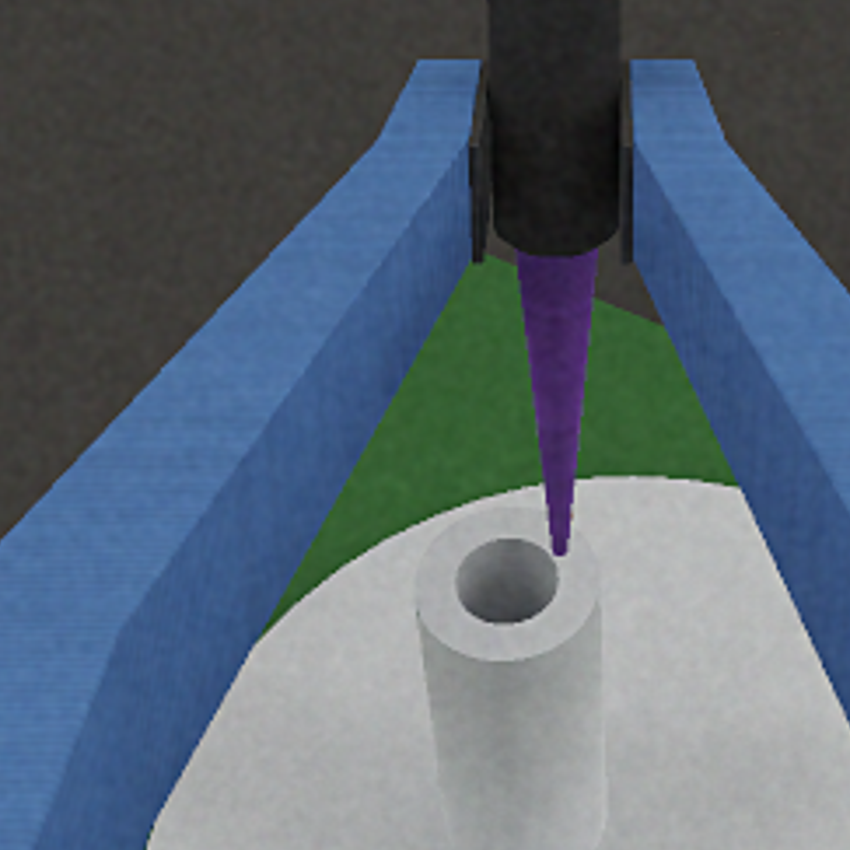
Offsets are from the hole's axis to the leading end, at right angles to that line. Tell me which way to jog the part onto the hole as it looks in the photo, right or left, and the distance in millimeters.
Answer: Left, 6.5 millimeters

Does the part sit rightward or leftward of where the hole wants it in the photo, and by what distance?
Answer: Rightward, 6.5 mm

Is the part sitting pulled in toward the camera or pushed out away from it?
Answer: Pulled in toward the camera, 3.1 mm.

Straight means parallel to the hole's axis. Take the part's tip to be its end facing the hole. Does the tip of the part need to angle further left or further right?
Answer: Further right

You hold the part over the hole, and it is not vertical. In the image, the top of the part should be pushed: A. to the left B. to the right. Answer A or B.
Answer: A

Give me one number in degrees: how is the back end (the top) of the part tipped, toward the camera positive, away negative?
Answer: -12.4°
